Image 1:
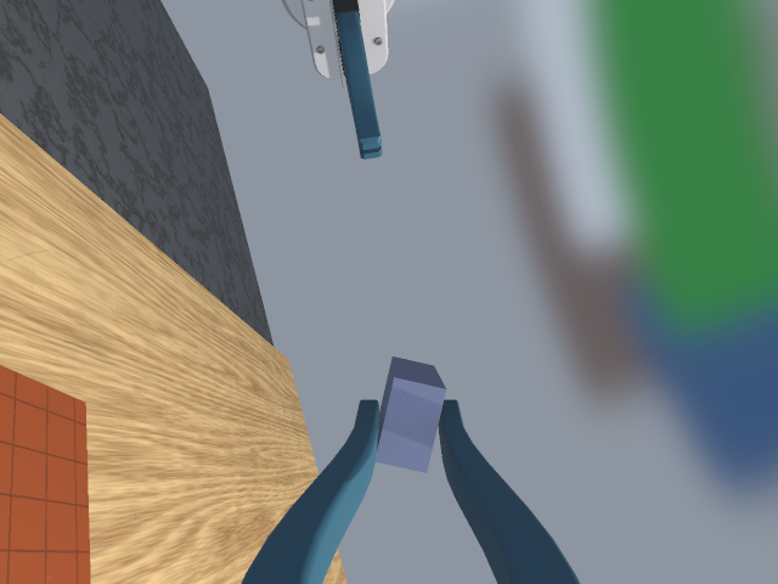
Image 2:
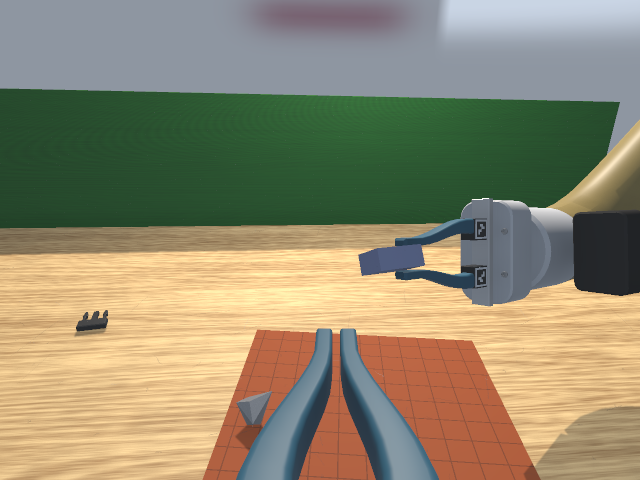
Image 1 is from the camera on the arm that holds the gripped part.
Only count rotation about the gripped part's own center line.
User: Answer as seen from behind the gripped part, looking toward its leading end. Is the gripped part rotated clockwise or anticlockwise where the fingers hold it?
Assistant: clockwise
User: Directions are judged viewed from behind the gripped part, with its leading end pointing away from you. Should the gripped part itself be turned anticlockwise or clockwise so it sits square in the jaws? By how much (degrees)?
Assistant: anticlockwise, 13°
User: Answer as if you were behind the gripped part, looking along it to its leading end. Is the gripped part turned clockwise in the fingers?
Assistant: yes
